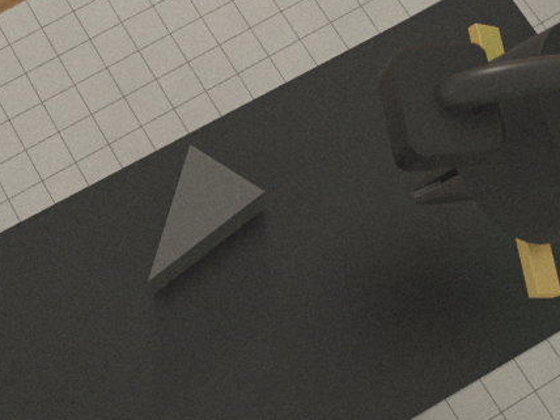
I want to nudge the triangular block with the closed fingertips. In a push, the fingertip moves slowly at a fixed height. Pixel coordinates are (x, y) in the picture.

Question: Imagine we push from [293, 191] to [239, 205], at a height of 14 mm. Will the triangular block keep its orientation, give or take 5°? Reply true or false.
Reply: true
